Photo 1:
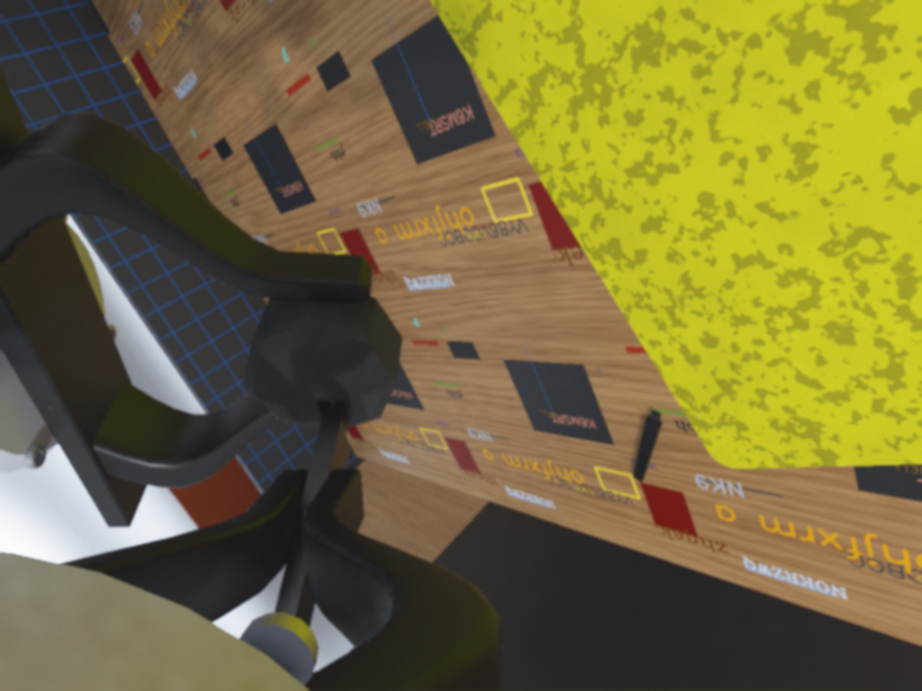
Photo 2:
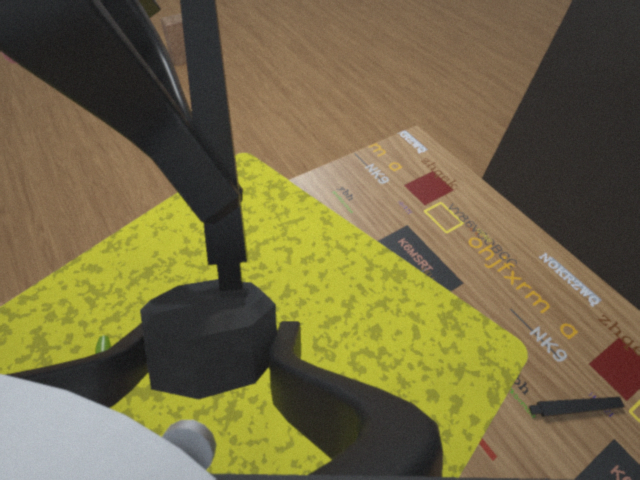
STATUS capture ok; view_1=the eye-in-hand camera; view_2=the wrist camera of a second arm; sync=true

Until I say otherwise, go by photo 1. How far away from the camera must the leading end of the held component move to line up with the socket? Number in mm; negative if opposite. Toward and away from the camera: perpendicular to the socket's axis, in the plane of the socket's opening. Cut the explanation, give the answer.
1.9
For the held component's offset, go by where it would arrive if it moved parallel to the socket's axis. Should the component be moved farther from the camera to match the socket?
Yes
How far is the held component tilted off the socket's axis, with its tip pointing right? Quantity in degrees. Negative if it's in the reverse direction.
1
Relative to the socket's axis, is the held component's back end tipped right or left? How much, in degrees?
Left, 1 degree
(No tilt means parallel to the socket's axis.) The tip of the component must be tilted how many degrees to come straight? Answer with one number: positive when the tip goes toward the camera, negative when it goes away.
+2°
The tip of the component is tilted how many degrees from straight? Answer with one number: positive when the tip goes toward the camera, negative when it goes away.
-2°
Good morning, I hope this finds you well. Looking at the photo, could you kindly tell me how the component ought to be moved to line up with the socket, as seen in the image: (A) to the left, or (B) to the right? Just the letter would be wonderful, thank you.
A
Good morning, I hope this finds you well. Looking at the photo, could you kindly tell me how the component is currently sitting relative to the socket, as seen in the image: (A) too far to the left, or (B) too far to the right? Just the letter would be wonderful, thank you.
B
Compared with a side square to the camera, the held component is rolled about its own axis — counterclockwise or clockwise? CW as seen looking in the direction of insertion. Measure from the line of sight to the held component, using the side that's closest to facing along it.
Counterclockwise
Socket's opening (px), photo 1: (326, 410)
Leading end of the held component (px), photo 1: (342, 408)
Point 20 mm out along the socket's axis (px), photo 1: (305, 495)
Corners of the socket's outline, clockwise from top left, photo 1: (316, 400), (330, 400), (335, 420), (322, 420)
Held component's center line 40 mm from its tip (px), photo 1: (296, 603)
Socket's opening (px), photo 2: (233, 295)
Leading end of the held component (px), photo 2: (231, 288)
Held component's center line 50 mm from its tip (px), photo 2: (206, 67)
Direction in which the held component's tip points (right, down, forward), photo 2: [0.06, 0.97, 0.24]
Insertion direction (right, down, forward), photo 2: [0.02, 0.97, 0.24]
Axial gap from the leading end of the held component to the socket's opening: 0.2 mm
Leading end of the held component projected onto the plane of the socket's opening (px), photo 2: (231, 289)
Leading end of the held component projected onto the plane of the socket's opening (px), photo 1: (342, 408)
